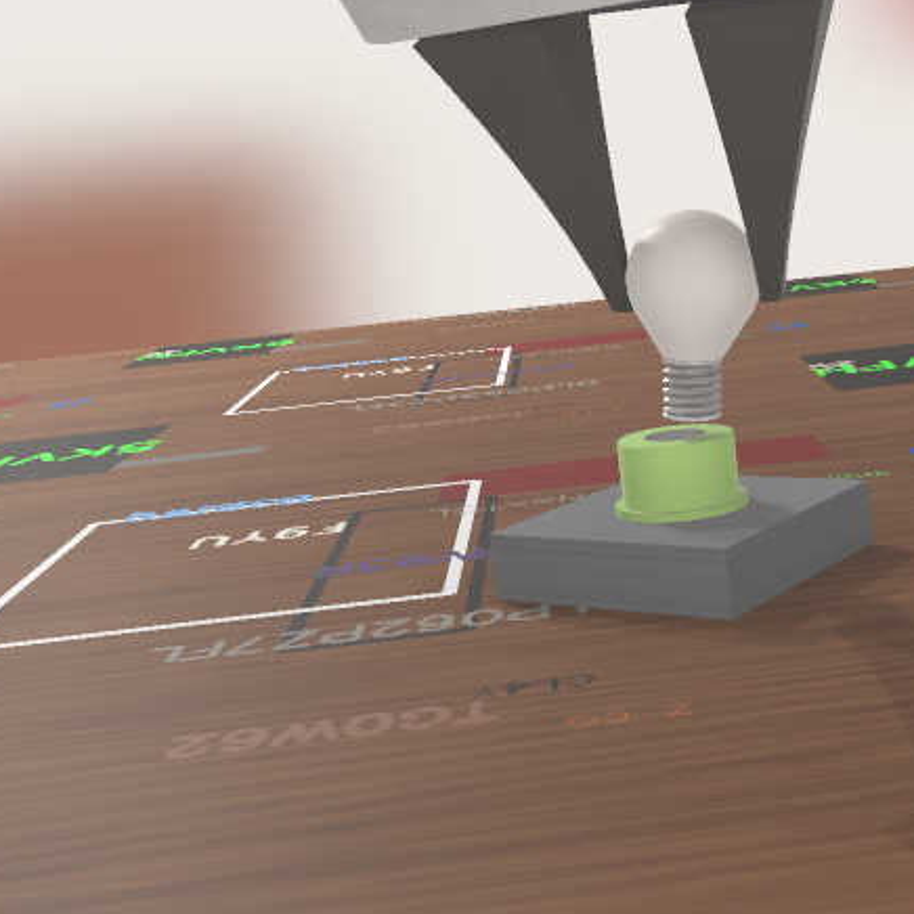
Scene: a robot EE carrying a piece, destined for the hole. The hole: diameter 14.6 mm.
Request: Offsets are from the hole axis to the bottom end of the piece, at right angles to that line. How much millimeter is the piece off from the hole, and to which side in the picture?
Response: 4 mm to the right
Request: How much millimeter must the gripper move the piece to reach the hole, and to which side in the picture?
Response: 4 mm to the left
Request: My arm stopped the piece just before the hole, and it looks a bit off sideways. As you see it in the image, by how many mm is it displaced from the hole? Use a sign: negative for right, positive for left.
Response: -4 mm
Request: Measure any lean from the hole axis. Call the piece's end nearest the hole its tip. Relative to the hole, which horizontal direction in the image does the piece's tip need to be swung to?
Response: Right
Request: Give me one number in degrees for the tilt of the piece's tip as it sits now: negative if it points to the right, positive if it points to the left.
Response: +6.4°
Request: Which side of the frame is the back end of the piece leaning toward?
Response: Right
